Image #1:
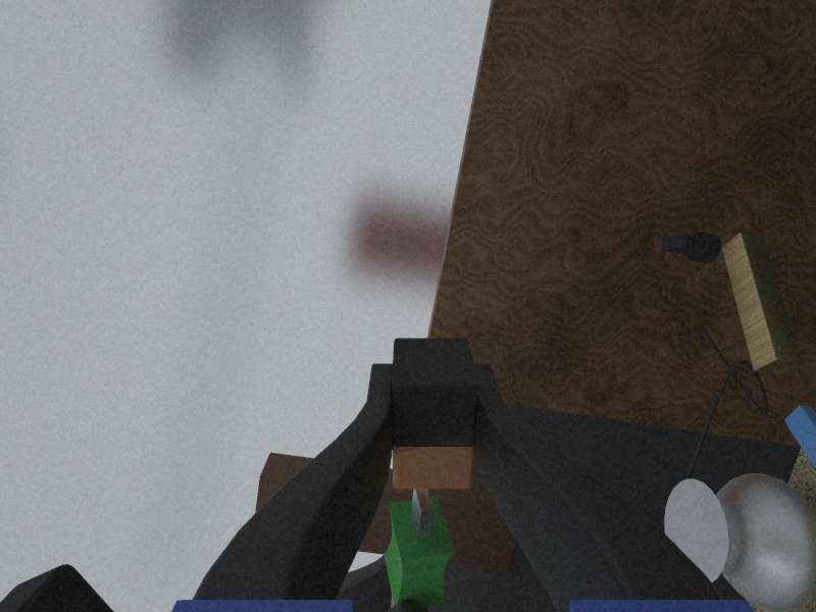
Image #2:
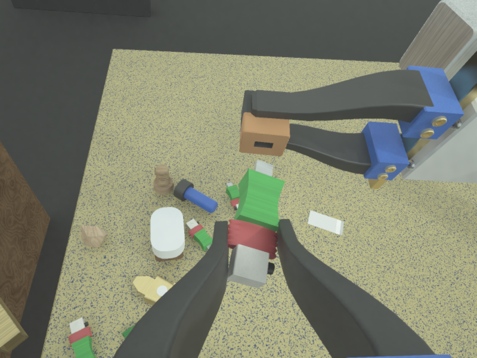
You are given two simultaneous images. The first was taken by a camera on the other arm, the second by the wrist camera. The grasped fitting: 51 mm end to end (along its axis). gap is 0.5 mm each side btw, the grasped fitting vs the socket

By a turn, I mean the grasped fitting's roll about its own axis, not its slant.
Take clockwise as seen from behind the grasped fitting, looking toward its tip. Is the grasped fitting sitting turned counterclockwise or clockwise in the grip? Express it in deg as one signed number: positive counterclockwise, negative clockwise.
-20
